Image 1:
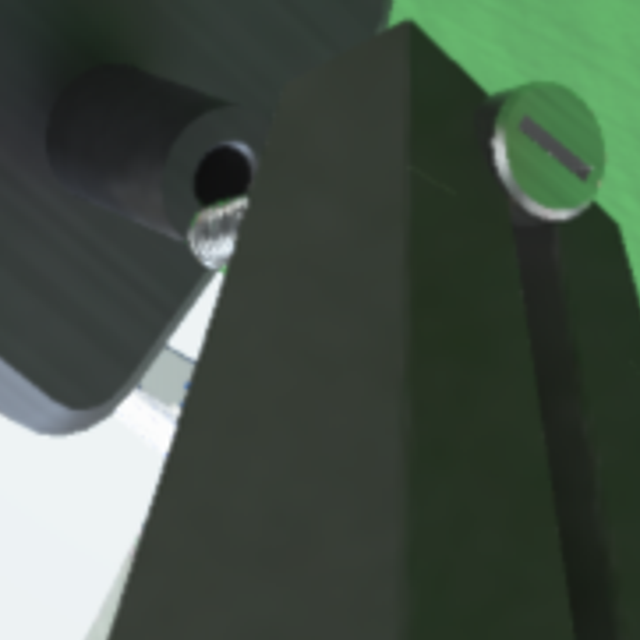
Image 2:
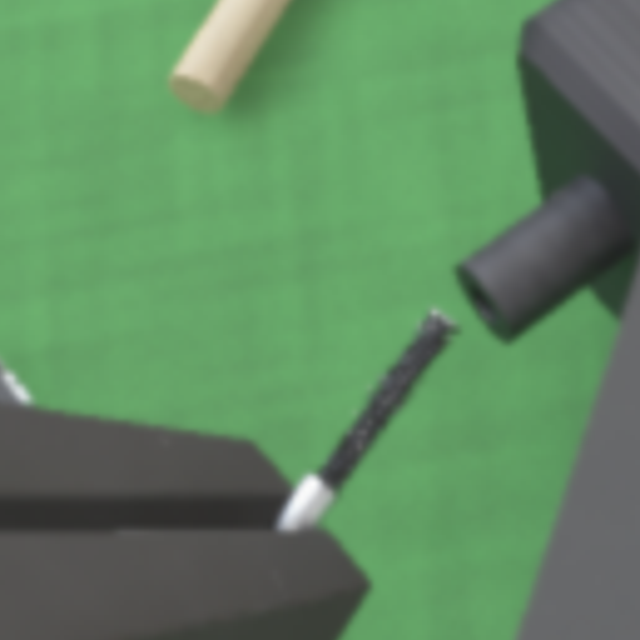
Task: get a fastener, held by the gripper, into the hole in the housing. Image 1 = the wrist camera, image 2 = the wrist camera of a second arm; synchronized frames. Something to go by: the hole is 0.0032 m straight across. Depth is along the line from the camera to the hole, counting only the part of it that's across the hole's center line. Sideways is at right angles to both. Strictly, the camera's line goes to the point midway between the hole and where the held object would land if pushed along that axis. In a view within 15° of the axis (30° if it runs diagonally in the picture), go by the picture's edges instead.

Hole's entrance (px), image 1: [225, 179]
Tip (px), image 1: [214, 237]
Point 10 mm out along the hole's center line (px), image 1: [340, 224]
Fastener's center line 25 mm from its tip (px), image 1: [537, 153]
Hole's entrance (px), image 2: [483, 304]
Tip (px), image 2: [446, 318]
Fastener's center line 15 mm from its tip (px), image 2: [315, 497]
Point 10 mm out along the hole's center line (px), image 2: [370, 387]
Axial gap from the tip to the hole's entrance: 0.0035 m
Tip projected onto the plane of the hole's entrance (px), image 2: [485, 289]
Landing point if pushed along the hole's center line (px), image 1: [176, 221]
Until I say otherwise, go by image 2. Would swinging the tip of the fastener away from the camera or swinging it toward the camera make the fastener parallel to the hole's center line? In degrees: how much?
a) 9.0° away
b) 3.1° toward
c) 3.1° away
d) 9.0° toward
a
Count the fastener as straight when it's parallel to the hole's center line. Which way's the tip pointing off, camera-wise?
Toward the camera.
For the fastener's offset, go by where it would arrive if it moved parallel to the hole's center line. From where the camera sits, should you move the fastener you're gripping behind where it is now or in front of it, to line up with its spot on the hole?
Behind
